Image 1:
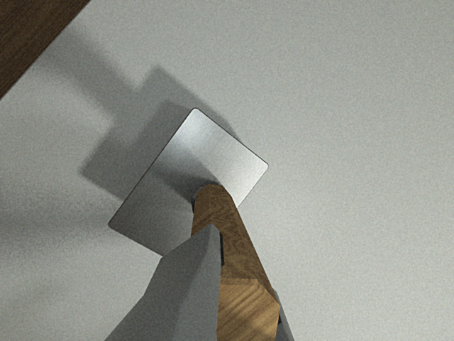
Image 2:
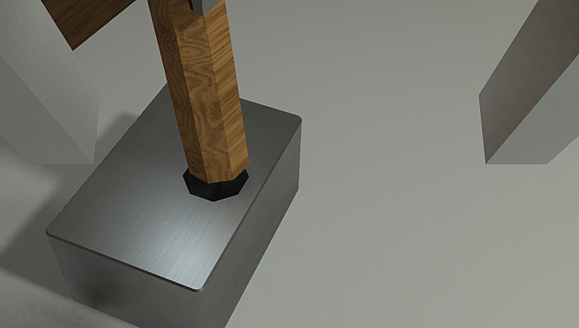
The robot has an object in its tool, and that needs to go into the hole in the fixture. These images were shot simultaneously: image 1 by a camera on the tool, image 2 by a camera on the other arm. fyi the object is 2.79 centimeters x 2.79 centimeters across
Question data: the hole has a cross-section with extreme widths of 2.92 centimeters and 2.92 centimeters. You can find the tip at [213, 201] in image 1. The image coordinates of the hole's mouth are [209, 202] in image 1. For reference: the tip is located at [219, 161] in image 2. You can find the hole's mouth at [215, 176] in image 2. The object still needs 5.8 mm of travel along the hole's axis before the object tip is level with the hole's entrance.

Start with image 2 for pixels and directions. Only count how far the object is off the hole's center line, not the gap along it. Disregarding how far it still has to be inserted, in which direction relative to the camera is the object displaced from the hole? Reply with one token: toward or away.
away
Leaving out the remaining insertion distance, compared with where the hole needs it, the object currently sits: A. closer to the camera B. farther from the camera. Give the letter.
B
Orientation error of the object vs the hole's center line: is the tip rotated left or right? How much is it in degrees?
Right, 4°
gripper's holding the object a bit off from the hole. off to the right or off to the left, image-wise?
to the right
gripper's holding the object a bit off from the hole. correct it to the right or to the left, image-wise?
to the left
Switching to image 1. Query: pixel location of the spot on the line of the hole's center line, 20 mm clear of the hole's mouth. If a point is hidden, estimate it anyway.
[212, 212]
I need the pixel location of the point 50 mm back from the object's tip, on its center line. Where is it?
[216, 226]
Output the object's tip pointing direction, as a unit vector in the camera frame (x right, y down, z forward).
[-0.12, -0.15, 0.98]
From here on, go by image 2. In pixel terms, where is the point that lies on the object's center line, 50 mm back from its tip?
[202, 78]
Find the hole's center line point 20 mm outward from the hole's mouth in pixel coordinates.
[213, 146]
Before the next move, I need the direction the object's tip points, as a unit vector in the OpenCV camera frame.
[0.06, 0.70, 0.72]
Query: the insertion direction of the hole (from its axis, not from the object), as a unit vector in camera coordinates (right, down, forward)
[-0.02, 0.67, 0.74]
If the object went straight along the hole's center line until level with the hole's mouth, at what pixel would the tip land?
[219, 170]
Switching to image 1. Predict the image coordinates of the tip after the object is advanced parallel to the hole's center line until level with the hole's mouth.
[212, 199]
